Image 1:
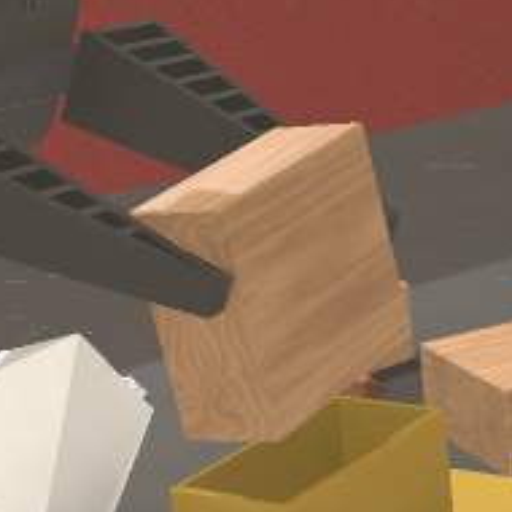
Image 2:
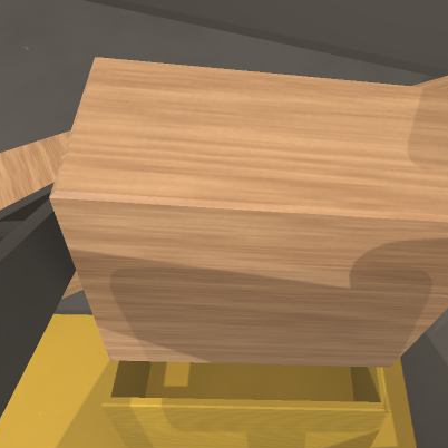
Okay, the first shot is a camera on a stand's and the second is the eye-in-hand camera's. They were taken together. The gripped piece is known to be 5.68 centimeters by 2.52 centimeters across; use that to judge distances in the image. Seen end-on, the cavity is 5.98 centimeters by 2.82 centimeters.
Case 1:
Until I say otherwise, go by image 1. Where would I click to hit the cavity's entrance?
[312, 446]

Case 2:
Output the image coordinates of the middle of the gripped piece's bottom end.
[304, 386]

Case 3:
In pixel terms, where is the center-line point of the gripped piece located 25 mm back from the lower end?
[278, 285]

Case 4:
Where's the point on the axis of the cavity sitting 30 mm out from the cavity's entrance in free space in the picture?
[300, 321]

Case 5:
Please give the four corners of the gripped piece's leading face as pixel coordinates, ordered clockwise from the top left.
[190, 440], [326, 338], [409, 337], [278, 442]

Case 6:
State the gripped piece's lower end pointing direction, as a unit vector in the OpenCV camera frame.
[0.20, 0.95, 0.23]

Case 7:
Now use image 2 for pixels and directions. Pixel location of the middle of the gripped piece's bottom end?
[254, 307]

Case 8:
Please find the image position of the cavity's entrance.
[248, 340]

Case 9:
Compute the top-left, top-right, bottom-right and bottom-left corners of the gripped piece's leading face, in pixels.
[132, 253], [369, 265], [385, 365], [114, 358]

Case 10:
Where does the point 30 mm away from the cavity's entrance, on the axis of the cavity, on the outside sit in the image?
[247, 268]

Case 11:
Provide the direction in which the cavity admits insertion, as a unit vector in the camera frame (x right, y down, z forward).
[-0.02, 0.68, 0.73]

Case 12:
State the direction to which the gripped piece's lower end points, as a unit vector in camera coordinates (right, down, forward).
[-0.13, 0.61, 0.78]

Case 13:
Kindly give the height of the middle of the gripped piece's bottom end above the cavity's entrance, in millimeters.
15 mm

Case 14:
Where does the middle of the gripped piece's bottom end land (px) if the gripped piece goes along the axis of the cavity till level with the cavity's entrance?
[254, 339]

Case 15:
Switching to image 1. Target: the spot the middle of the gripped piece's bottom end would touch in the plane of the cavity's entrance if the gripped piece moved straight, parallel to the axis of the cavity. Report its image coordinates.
[310, 448]

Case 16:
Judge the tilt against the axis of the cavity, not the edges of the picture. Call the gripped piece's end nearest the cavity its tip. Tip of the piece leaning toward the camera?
No

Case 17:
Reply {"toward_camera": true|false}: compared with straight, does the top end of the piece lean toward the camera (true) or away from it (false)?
{"toward_camera": true}

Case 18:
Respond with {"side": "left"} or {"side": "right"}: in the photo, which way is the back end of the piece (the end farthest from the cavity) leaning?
{"side": "left"}

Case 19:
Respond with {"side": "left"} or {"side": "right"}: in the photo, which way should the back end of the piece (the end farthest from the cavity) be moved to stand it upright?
{"side": "right"}

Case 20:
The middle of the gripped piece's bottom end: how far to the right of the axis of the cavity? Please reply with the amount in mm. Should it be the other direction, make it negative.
-1

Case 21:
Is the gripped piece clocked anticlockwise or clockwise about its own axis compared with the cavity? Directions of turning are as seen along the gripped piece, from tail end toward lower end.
Anticlockwise

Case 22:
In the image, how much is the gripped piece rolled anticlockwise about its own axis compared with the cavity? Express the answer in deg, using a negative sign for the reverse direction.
2

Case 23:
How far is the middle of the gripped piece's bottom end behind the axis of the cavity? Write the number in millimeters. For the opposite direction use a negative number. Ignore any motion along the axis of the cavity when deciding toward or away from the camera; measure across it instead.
-1
